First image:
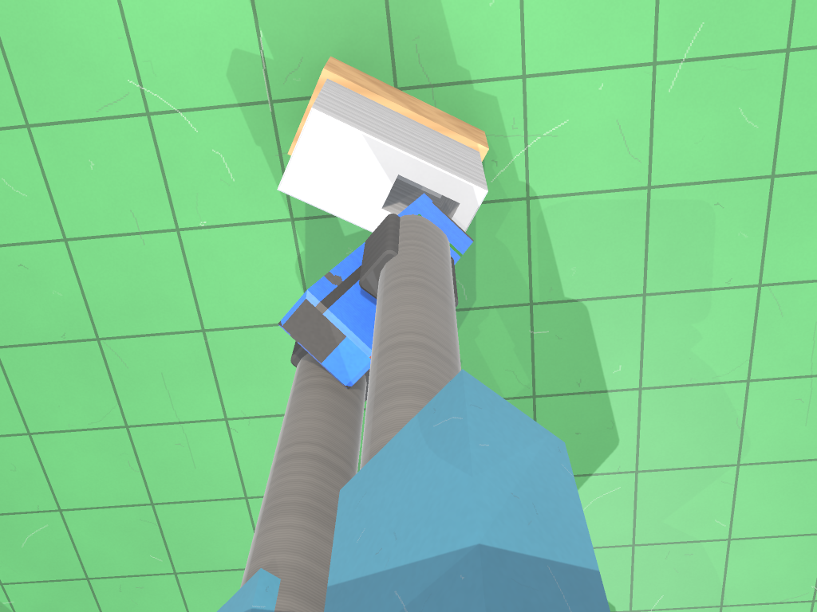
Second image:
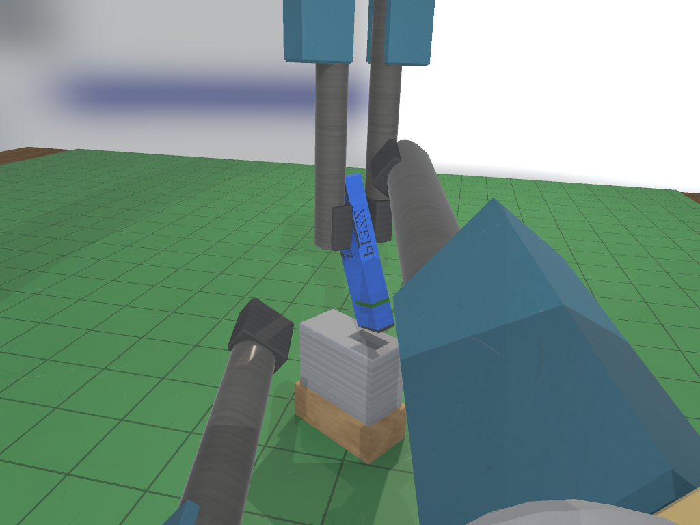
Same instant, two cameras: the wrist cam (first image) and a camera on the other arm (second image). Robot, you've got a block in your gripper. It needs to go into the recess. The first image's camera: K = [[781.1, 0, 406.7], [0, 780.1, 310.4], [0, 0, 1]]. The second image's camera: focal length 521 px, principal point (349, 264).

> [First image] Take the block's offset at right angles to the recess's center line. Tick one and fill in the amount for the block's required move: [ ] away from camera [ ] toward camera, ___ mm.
Toward camera, 3 mm
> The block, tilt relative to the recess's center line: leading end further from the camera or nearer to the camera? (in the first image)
further
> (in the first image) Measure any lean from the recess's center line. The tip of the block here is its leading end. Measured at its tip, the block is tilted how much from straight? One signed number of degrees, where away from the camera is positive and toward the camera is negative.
+5°
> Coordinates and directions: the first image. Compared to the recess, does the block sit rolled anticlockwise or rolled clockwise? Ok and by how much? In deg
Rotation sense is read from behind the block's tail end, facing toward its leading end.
clockwise, 14°
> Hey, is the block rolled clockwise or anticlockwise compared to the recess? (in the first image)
clockwise
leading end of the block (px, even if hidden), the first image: (438, 228)
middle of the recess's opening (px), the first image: (420, 205)
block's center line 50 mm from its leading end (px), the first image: (367, 300)
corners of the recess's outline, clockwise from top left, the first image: (398, 174), (460, 203), (442, 236), (381, 208)
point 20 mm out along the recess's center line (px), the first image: (420, 235)
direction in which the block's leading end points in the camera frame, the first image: [0.31, -0.37, 0.88]
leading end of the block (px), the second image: (376, 327)
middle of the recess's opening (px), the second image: (368, 339)
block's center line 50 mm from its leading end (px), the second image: (351, 222)
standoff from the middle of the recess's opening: 9 mm
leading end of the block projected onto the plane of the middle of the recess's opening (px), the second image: (375, 344)
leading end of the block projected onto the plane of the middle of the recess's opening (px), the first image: (437, 216)
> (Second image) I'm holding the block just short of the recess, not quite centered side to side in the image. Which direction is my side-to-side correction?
Leftward.
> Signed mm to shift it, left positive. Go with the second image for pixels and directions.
4 mm
